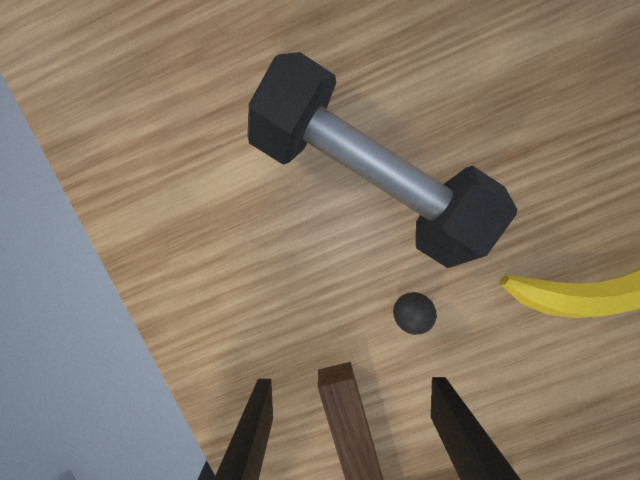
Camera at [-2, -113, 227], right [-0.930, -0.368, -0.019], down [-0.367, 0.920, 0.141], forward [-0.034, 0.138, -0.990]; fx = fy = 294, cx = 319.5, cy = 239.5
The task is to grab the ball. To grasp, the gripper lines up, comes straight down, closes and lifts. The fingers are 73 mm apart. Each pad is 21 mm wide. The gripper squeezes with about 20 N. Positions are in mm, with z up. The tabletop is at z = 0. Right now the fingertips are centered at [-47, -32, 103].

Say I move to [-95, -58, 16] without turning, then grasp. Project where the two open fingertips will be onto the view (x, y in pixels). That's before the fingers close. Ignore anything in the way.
[365, 313] and [463, 312]

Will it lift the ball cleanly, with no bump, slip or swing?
Yes.

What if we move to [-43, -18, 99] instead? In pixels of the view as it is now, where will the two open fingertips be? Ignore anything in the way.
[255, 416] and [407, 415]

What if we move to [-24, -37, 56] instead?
[253, 327] and [372, 326]
